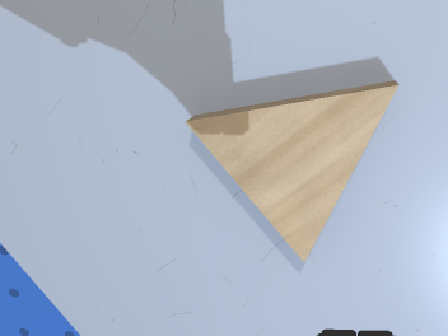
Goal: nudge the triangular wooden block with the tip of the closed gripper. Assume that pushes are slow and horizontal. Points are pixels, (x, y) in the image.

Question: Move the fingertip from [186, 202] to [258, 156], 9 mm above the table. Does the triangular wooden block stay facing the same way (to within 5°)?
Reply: No
